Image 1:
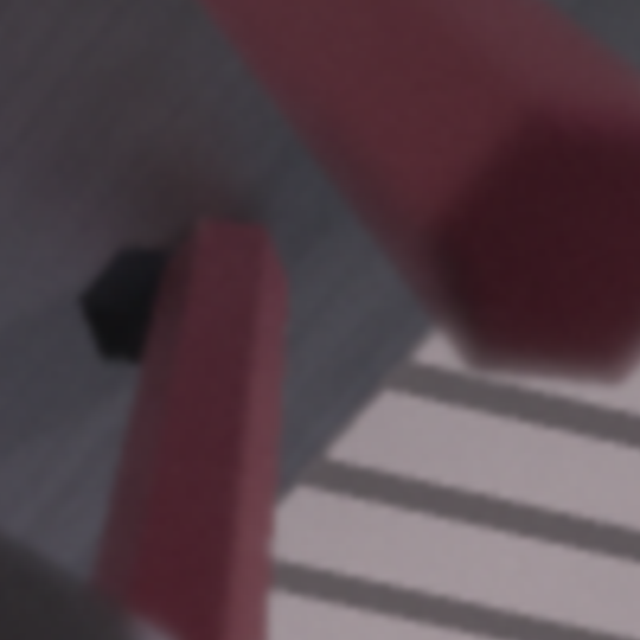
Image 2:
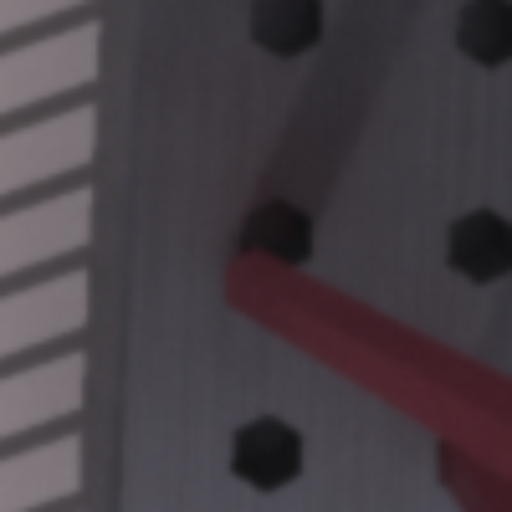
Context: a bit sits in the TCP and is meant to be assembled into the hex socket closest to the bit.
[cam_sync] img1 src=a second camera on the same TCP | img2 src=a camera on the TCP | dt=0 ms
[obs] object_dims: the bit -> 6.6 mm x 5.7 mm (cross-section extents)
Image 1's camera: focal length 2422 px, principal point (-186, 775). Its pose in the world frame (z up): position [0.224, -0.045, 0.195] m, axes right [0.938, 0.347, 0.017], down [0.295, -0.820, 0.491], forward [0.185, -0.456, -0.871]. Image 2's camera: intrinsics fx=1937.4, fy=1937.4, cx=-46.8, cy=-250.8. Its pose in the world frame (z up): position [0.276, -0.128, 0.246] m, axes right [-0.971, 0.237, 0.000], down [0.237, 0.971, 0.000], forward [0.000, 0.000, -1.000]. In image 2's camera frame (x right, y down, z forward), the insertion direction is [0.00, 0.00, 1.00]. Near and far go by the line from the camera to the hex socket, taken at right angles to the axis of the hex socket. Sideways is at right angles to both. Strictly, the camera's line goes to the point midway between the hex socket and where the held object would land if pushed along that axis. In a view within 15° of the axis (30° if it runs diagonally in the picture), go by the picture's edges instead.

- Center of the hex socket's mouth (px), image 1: (145, 307)
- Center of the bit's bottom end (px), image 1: (226, 273)
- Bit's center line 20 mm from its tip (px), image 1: (210, 386)
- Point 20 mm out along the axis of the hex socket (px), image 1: (204, 446)
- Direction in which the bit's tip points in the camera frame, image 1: [0.19, -0.44, 0.88]
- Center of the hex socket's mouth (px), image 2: (276, 237)
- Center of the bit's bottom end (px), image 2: (253, 283)
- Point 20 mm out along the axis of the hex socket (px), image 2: (318, 299)
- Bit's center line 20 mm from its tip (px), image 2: (340, 331)
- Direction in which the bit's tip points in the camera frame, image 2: [-0.20, 0.07, 0.98]
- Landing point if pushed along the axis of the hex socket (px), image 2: (252, 281)
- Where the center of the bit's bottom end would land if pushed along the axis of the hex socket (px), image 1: (224, 269)
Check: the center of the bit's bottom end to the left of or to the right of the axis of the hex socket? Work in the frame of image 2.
Left
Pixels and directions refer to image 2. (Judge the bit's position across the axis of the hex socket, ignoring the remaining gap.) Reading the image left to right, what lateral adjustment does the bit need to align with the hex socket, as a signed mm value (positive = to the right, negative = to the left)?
+4.0 mm
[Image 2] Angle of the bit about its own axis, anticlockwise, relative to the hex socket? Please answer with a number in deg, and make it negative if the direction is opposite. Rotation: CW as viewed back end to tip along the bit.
3
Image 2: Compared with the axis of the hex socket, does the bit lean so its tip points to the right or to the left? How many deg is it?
12° left
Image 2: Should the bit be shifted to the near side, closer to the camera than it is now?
Yes
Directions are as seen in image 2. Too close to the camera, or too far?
Too far.
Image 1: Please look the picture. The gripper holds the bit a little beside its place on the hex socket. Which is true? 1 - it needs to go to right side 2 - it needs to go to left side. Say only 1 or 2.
2
